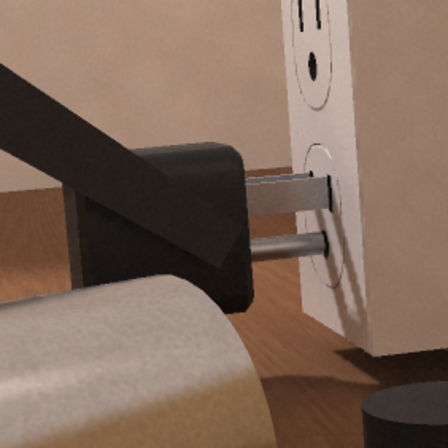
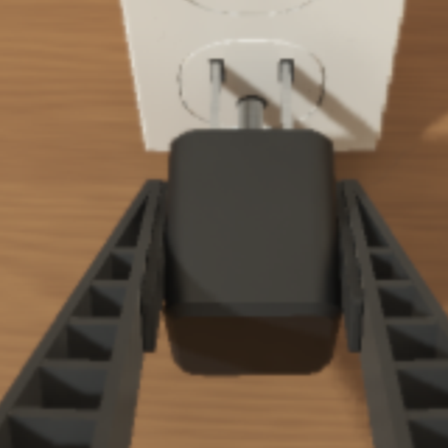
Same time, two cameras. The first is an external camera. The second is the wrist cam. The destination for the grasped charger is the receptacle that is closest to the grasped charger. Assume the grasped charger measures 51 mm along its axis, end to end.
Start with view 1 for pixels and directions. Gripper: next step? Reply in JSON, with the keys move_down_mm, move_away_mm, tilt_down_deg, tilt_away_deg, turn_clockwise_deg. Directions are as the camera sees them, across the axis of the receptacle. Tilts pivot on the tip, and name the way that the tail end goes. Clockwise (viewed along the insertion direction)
{"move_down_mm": 0.4, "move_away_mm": -0.2, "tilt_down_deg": 0, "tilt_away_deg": 0, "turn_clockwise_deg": 0}
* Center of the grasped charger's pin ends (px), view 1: (321, 214)
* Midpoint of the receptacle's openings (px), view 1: (322, 216)
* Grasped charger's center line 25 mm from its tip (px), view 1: (202, 227)
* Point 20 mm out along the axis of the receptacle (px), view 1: (228, 225)
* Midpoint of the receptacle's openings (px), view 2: (251, 86)
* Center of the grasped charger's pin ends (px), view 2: (250, 86)
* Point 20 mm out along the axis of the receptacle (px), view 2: (251, 180)
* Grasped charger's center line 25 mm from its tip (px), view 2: (251, 205)
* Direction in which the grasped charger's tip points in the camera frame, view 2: [-0.01, -0.83, 0.56]
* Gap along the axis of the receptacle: 0.2 mm
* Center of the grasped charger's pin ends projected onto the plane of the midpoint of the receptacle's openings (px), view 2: (250, 85)
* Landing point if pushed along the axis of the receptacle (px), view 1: (322, 214)
